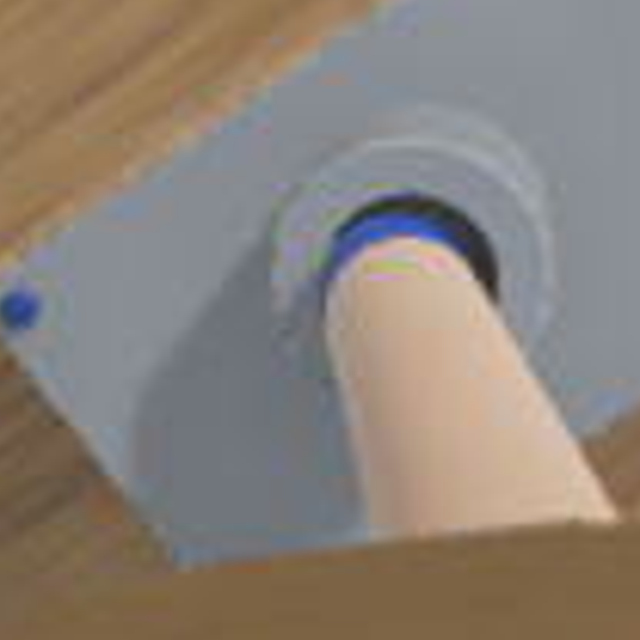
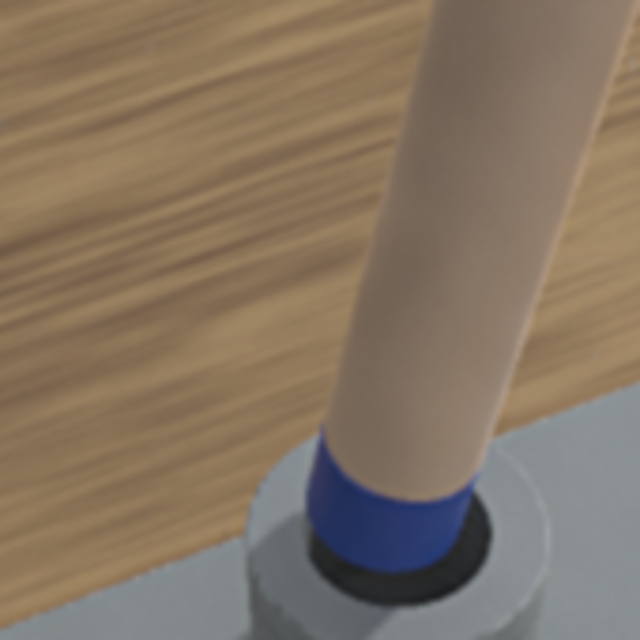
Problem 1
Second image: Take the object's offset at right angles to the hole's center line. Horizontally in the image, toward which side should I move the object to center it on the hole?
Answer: The right.
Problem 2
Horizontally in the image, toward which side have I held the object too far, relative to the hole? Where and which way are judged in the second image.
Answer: The left.
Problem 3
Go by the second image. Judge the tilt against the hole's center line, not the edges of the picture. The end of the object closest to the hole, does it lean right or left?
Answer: It leans left.
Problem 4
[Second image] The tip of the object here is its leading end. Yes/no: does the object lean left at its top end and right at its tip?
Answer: no
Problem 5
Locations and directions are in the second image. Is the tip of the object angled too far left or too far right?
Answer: Too far left
